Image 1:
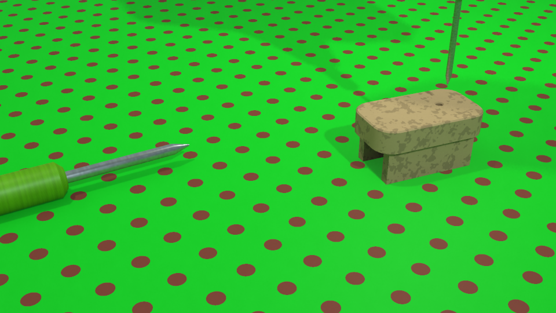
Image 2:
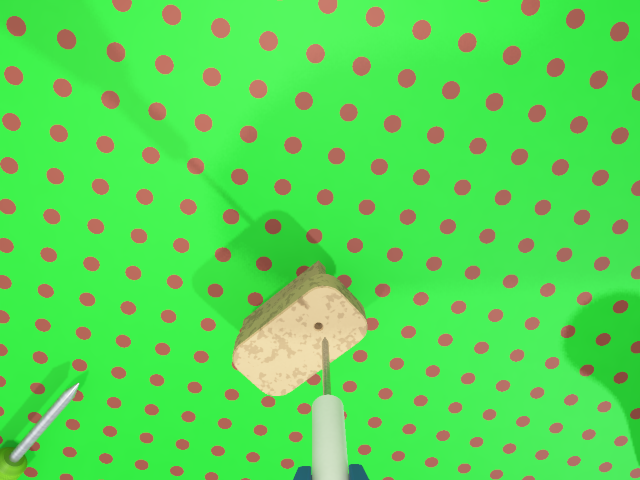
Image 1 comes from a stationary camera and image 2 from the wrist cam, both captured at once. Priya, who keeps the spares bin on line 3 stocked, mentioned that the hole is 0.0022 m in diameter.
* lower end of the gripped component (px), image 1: (447, 84)
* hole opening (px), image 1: (439, 103)
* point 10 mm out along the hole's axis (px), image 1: (443, 73)
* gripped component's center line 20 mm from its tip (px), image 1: (456, 18)
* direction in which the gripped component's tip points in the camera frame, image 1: [0.00, 0.87, 0.49]
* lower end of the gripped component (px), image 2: (324, 337)
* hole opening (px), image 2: (318, 326)
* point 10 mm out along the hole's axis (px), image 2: (319, 348)
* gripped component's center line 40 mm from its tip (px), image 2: (329, 450)
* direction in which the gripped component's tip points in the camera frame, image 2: [-0.01, -0.38, 0.93]
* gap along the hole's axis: 0.63 cm
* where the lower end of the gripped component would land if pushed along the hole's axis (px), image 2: (324, 324)
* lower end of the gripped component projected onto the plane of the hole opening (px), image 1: (444, 103)
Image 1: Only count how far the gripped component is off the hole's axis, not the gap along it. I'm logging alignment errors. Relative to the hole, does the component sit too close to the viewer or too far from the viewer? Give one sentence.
It sits too far from the viewer.
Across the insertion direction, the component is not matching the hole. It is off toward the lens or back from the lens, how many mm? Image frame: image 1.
Back from the lens, 0.7 mm.
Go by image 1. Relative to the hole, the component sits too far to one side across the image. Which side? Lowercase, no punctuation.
right
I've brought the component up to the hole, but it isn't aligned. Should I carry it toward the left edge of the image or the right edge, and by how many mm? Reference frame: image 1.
The left edge, 1.6 mm
